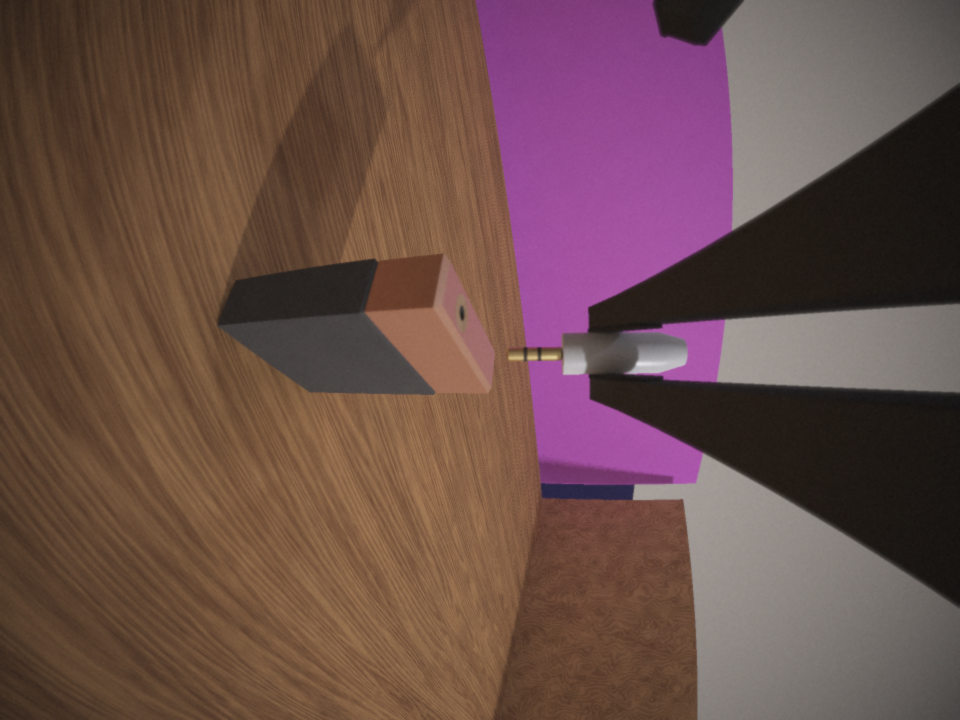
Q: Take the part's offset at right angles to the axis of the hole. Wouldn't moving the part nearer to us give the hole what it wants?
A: Yes
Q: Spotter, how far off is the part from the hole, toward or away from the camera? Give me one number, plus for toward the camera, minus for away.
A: -6.1 mm
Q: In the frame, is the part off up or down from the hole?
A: down
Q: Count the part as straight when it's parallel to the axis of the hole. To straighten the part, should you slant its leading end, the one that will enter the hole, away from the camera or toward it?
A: away
